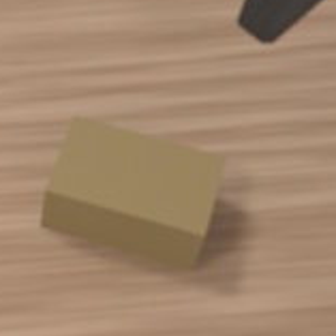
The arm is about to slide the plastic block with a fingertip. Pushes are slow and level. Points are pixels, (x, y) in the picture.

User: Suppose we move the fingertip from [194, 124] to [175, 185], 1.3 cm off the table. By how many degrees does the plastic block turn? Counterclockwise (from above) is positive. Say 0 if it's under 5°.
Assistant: -20
